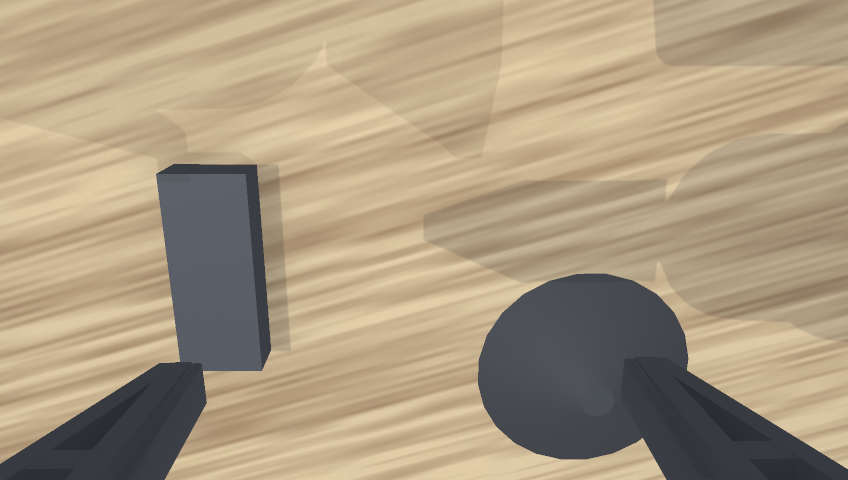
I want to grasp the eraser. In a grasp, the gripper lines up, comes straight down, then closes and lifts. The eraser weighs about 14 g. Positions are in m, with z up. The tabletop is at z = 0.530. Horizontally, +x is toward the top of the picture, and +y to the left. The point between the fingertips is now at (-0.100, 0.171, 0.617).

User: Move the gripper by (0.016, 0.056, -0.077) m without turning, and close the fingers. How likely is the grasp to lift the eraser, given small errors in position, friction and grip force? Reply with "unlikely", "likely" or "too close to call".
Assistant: likely
